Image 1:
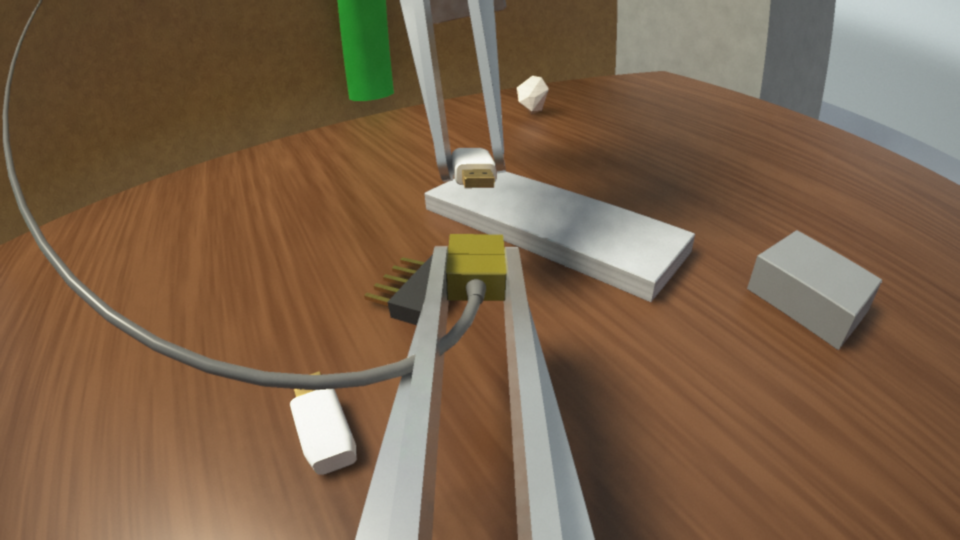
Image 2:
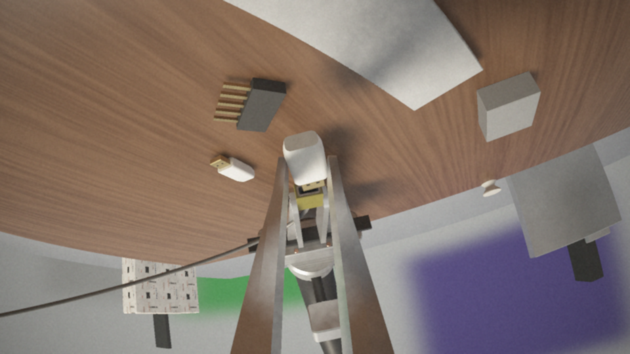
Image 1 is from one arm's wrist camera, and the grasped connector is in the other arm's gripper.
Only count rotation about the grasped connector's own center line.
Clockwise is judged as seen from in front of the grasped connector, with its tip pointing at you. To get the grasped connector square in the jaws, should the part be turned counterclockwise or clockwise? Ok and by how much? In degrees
counterclockwise, 11.3 degrees

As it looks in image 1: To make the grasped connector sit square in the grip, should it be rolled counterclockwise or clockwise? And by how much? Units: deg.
counterclockwise, 11.3 degrees

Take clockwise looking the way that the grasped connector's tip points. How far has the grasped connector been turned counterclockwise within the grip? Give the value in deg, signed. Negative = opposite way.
11.3

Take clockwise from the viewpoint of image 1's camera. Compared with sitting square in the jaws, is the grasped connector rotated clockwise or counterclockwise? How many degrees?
clockwise, 11.3 degrees
